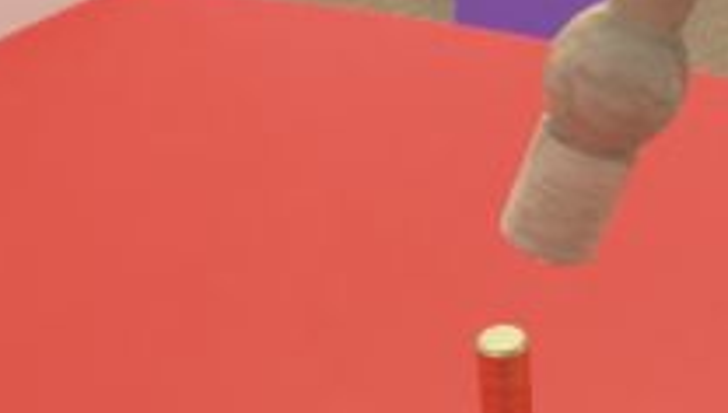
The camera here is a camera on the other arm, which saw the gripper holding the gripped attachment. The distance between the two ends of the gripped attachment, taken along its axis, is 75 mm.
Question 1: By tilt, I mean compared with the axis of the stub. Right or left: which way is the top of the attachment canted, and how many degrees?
Right, 22 degrees
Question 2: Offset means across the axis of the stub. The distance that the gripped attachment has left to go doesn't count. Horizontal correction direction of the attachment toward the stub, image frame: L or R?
L
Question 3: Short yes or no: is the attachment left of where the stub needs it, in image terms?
No
